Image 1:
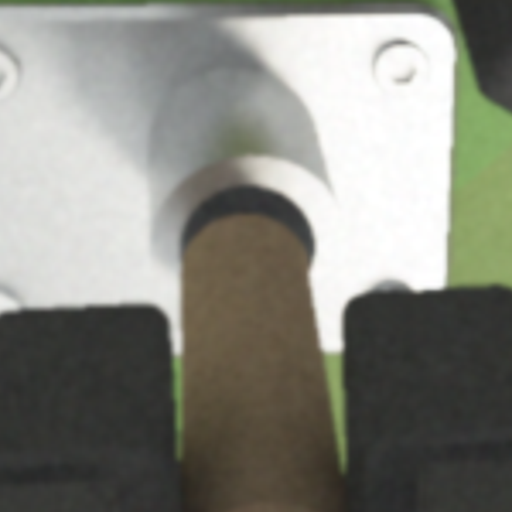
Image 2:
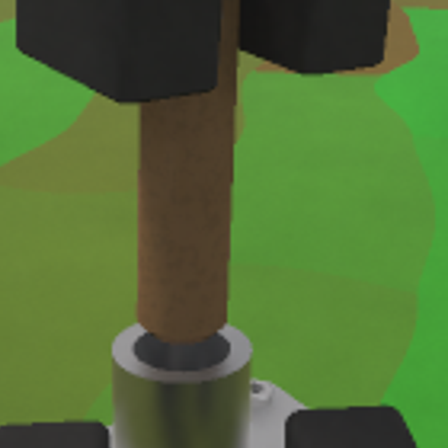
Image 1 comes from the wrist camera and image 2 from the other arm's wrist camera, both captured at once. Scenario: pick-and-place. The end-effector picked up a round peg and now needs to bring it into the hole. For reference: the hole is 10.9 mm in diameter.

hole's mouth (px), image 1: (248, 248)
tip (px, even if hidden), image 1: (244, 267)
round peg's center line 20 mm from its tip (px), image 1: (255, 393)
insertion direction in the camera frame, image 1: [-0.05, -0.26, 0.96]
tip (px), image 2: (181, 329)
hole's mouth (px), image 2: (181, 347)
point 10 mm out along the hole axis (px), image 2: (181, 265)
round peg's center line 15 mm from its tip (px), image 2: (184, 203)
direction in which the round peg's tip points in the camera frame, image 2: [-0.03, 0.94, 0.34]
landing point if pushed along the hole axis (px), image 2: (181, 344)
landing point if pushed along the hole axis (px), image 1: (243, 257)

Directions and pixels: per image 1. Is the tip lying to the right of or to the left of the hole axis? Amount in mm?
0.5 mm left

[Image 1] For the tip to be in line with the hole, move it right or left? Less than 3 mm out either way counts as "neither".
neither

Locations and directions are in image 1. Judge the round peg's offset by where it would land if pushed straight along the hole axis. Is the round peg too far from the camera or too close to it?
Too far from the camera, by 0.6 mm.
